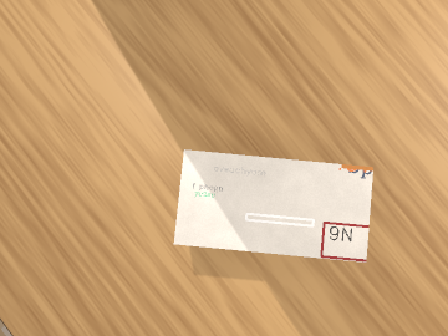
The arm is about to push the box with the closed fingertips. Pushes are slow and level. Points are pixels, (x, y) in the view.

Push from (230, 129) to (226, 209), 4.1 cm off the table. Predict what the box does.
It slides, and turns counterclockwise by about 30° (seen from above).
